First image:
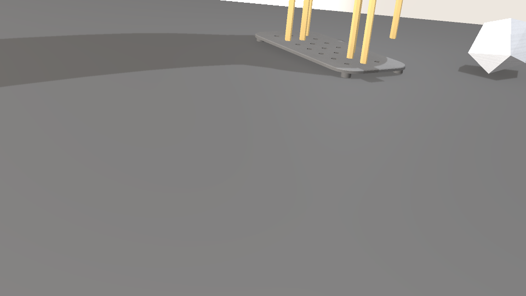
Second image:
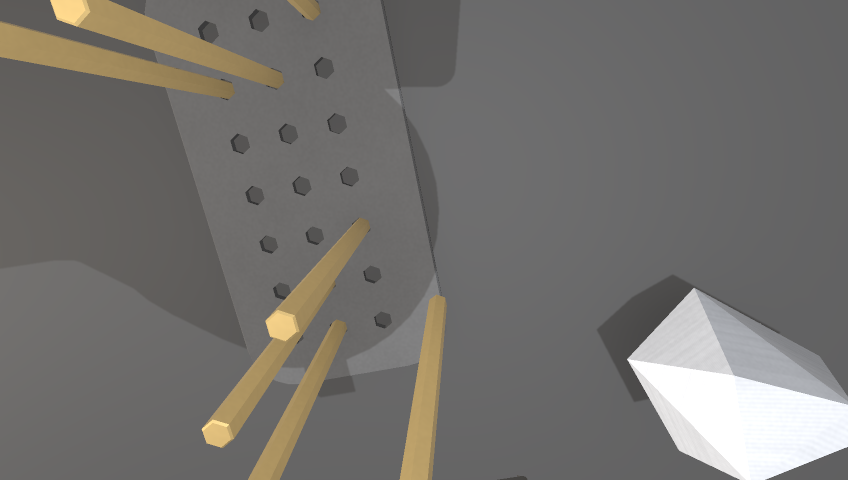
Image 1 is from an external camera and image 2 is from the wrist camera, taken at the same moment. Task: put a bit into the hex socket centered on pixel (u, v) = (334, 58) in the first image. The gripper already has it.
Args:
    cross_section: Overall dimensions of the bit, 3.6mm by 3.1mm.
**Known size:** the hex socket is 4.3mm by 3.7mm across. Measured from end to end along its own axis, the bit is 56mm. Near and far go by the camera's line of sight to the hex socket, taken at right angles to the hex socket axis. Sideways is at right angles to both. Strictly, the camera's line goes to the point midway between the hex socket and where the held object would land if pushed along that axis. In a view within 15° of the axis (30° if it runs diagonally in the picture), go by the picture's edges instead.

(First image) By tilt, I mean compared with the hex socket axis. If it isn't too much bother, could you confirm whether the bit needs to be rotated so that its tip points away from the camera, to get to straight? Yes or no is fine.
No

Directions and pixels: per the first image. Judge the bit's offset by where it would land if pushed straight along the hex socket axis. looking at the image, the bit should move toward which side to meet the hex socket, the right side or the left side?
the left side

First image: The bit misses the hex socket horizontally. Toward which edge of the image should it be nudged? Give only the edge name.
left

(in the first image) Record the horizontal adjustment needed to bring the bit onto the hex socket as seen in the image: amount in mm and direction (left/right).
28.6 mm left

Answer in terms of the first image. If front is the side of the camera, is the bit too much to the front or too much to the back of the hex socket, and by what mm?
Too much to the back, 19.7 mm.

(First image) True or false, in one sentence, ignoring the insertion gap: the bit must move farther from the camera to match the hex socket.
False, it must not move farther from the camera.
